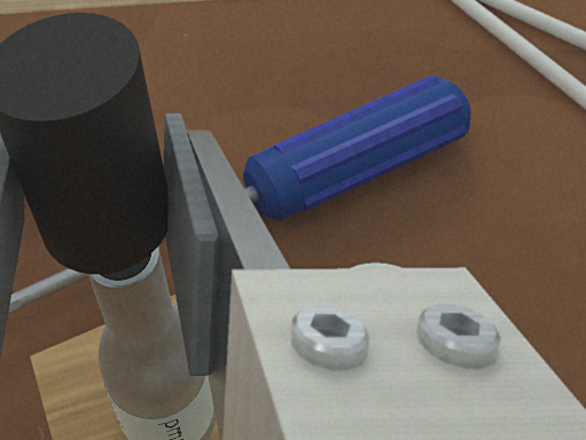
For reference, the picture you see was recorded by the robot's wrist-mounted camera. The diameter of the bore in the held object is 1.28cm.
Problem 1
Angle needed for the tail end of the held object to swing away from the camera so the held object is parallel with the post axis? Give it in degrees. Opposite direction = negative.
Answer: 0.0
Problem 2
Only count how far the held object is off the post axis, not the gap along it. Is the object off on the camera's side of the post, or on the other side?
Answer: the camera's side
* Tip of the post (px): [121, 252]
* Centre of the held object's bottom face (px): [105, 216]
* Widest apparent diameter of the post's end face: 76 px
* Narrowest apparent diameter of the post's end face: 63 px
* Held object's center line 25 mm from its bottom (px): [65, 79]
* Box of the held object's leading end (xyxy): [41, 165, 172, 275]
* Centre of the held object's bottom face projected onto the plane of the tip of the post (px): [121, 267]
